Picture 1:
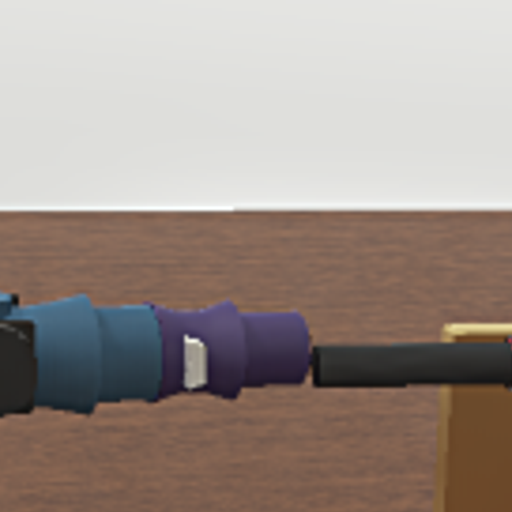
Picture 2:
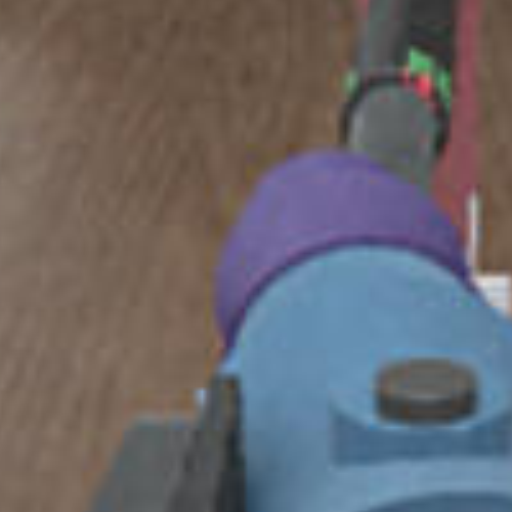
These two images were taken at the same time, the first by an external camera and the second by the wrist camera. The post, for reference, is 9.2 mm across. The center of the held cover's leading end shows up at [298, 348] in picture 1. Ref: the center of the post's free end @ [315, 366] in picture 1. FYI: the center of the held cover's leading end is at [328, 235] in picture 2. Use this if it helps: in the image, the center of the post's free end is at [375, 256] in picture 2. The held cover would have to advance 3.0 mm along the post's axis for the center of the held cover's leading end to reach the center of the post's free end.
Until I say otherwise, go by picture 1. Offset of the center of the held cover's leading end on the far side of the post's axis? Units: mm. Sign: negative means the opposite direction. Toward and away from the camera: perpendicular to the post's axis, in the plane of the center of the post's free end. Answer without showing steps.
3.1
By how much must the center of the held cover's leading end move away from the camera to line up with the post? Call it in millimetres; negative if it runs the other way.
-3.1
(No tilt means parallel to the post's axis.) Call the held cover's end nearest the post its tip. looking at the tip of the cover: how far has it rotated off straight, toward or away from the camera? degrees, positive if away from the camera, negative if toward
+9°
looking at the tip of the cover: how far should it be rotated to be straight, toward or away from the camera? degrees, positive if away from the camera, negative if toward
-9°
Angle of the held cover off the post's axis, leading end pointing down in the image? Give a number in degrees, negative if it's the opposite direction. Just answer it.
-1
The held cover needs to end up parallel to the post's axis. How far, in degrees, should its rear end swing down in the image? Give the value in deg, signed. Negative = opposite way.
-1
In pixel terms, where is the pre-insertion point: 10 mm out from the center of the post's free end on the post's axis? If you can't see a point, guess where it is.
[268, 367]
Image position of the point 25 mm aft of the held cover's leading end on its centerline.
[183, 352]
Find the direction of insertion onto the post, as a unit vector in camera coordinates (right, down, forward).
[0.96, -0.03, 0.29]
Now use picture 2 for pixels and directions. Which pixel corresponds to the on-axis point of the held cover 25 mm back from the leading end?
[355, 337]
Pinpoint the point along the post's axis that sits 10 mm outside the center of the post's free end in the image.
[369, 296]
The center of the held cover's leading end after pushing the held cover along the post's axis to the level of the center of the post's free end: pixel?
[331, 224]
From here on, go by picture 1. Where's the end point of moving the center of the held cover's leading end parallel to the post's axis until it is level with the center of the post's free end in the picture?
[311, 348]
